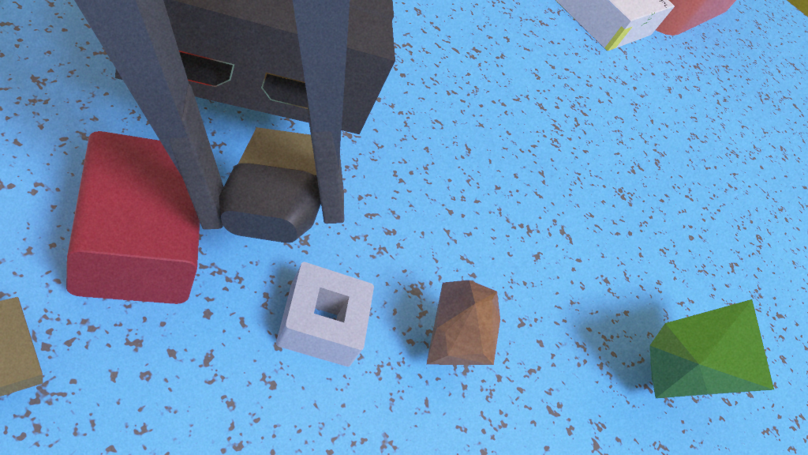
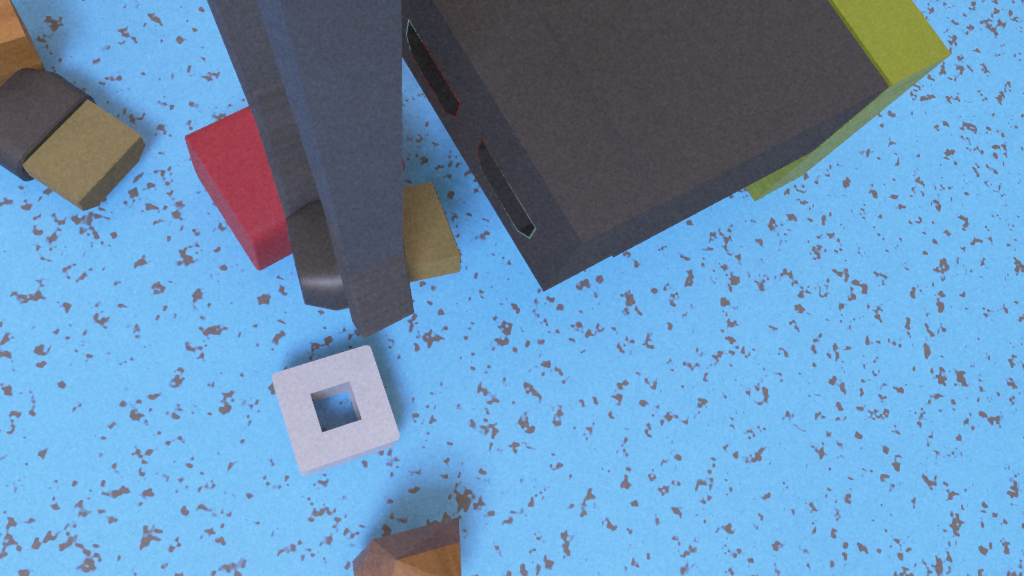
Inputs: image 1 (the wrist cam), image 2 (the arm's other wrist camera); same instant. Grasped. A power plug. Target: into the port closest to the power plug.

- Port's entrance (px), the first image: (301, 94)
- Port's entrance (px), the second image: (504, 192)
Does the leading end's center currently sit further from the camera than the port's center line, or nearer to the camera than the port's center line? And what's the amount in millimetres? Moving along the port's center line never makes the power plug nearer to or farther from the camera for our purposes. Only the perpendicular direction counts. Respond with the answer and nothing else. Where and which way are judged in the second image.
Further, 6.2 mm
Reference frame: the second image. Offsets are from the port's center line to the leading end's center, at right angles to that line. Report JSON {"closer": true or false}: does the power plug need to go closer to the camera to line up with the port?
{"closer": true}
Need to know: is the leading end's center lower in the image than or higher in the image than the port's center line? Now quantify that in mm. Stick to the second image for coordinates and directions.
Lower, 2.2 mm
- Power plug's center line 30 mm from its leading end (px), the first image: (263, 218)
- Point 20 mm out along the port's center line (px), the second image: (424, 230)
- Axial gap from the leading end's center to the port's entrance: 14.0 mm
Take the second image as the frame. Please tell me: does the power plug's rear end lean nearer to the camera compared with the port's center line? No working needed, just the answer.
No
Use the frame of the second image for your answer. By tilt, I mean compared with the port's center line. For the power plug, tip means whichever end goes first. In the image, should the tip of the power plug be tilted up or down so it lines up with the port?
up
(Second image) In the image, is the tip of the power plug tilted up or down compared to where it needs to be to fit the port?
down
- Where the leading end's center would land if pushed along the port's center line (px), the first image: (297, 110)
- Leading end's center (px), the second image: (446, 231)
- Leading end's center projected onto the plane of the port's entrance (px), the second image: (499, 205)
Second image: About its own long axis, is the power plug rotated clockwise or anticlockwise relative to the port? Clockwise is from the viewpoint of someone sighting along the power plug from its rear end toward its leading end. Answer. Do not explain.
Anticlockwise
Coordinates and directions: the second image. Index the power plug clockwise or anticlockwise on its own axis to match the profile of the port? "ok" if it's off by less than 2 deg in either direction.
Clockwise
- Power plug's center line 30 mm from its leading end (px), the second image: (310, 257)
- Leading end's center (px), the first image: (295, 143)
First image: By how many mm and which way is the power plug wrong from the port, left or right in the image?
1.1 mm left
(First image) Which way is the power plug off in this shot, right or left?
It's off to the left.
